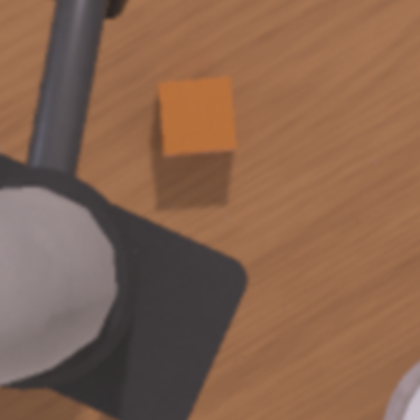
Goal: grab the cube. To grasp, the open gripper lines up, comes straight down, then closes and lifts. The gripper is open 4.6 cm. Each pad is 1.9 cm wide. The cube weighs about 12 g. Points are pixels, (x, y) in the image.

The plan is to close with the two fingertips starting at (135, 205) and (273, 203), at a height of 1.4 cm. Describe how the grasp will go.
The fingers miss it, and close on air.
